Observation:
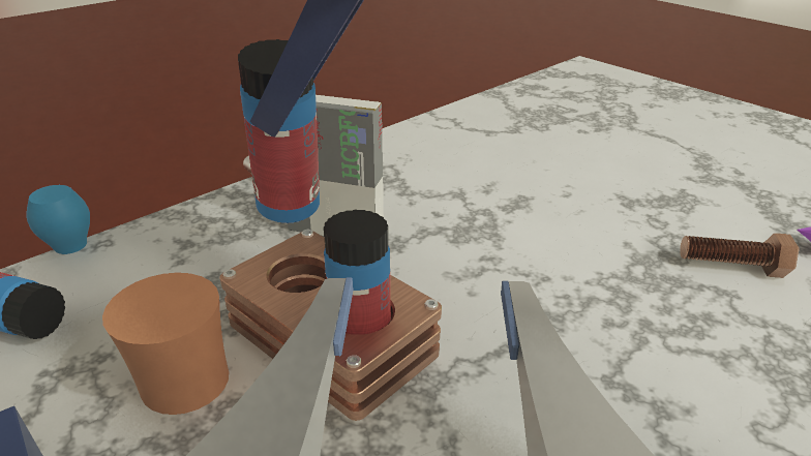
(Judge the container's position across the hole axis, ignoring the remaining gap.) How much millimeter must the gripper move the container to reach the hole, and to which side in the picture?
1 mm to the right
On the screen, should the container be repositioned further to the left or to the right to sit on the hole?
It should be repositioned further to the right.
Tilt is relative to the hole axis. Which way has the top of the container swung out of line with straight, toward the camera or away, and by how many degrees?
Toward the camera, 10°
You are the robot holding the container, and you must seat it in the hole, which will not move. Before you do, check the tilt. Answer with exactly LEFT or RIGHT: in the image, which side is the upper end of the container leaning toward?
RIGHT
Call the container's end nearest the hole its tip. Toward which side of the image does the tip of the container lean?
Left
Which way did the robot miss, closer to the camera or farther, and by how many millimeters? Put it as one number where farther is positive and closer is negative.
-5 mm
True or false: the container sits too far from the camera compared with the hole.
False
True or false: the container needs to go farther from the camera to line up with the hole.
True
